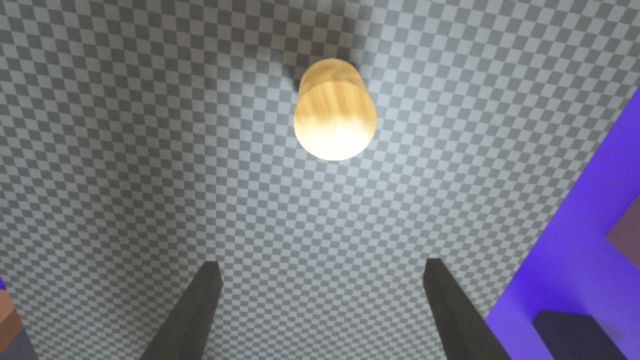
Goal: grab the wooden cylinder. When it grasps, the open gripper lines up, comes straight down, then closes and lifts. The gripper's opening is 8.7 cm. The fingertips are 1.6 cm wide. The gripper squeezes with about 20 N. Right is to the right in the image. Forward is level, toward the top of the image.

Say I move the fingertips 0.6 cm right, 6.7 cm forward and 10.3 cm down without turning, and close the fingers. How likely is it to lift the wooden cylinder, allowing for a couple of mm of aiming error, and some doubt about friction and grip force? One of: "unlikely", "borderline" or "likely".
unlikely

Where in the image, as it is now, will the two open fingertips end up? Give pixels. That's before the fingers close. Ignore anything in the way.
[257, 60] and [404, 58]

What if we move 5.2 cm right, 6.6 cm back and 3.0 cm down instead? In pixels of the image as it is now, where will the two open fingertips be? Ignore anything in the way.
[335, 313] and [478, 311]

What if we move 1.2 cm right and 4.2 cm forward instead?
[235, 189] and [475, 186]
